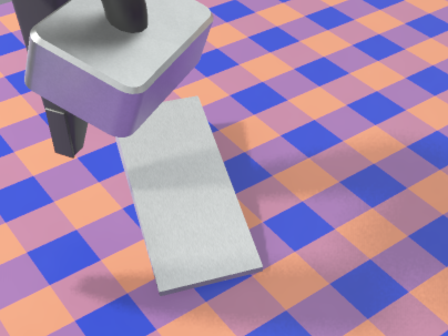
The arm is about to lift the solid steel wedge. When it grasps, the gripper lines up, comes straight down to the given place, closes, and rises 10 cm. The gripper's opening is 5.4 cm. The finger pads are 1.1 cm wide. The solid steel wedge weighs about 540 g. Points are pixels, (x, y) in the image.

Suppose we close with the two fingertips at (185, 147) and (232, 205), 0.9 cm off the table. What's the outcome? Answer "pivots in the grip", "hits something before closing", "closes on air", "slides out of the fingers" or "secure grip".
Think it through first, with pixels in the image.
Way in: a finger hits the solid steel wedge at (185, 127).
Answer: hits something before closing
